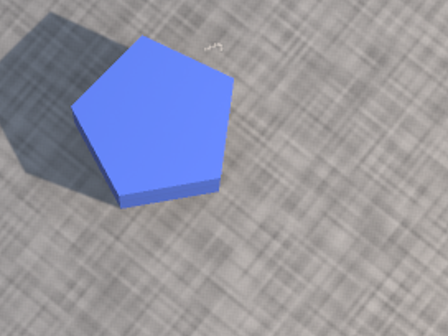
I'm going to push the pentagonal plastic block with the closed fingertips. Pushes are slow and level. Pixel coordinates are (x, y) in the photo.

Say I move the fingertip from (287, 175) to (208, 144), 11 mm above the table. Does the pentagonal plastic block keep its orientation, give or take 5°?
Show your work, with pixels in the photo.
In the photo, it goes mostly left.
The center of mass is at (157, 126).
The push's line passes through the center of mass.
Pushing left, through the center of mass, slides it with almost no turn.
Answer: Yes.
